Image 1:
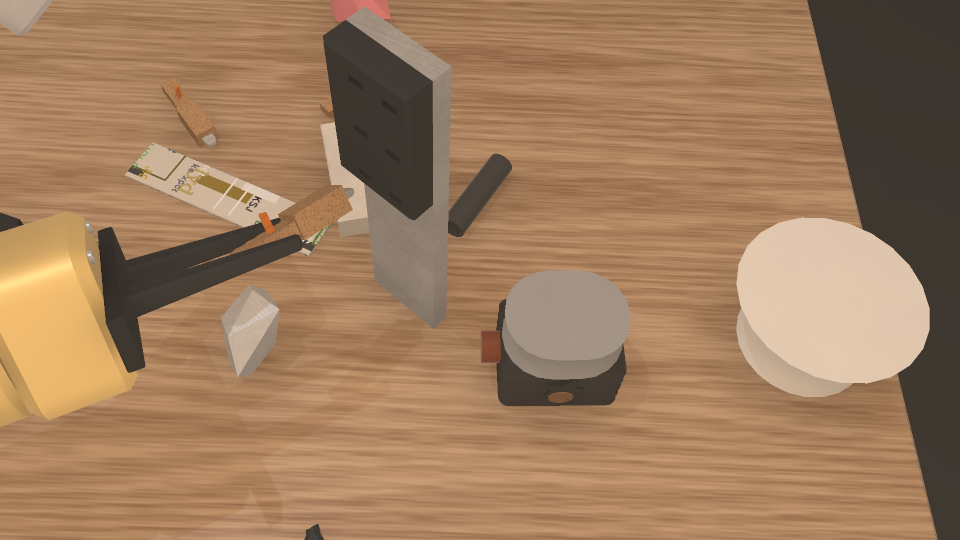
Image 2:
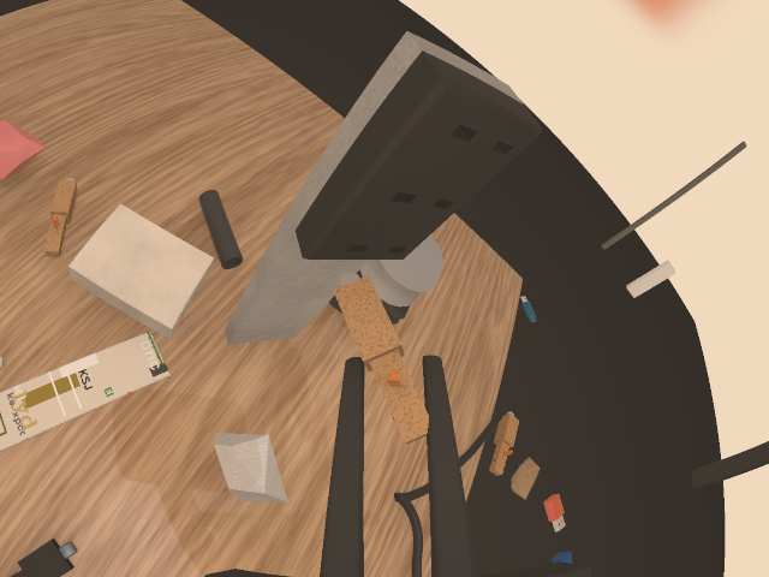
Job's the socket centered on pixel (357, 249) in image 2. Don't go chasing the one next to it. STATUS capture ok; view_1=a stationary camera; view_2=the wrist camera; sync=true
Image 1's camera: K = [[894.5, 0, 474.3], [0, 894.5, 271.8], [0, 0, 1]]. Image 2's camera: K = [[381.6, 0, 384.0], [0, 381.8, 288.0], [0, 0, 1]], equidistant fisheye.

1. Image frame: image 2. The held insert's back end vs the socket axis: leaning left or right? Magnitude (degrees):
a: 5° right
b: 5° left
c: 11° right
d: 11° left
a

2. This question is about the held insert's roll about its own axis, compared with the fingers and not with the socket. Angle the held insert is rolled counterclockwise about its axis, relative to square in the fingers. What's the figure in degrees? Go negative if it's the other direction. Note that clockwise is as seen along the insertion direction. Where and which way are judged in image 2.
+5

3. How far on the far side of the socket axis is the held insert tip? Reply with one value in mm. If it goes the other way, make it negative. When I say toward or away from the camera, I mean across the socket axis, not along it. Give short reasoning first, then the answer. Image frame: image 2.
Image 2: leading end at (347, 275), socket at (357, 249)
Image 1: leading end at (350, 189), socket at (365, 175)
Let g be the gap along the axis, d the offset away from image 2's camera, and s the offset to the right in image 2
s ≈ -6.1 mm
In image 2 it looks 7.0 mm out along the axis: 0.89 g + 0.45 d + 0.01 s = 7.0
In image 1 it looks 0.9 mm across the axis (down is positive): 0.93 d + 0.36 s = 0.9
Solving: g = 6.3 mm, d = 3.3 mm
=> +3.3

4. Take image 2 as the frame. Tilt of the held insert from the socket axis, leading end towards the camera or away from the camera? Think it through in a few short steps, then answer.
If it were straight, the held insert would be seen about 66° from end-on
It's seen about 58° from end-on
Its back end leans 66 - 58 = 8° towards the camera, so its leading end points away from the camera
=> away

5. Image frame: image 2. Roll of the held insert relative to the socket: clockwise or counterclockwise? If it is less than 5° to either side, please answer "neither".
counterclockwise

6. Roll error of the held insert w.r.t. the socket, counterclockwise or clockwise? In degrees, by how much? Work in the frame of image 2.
counterclockwise, 38°

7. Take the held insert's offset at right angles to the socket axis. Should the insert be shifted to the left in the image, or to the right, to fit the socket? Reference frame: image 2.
It should be shifted to the right.

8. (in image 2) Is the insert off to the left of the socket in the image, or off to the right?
It's off to the left.
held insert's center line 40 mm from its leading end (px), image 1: (274, 237)
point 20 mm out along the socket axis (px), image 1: (329, 204)
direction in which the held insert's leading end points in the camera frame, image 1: [0.67, -0.52, 0.54]
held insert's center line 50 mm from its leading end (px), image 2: (410, 414)
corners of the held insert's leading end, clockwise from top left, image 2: (341, 276), (352, 271), (353, 274), (342, 279)
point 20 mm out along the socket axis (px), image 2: (377, 303)
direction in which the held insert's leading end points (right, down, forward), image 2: [-0.39, -0.79, 0.46]
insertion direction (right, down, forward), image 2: [-0.32, -0.88, 0.34]
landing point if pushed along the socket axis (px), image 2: (342, 259)
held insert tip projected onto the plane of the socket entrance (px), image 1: (361, 181)
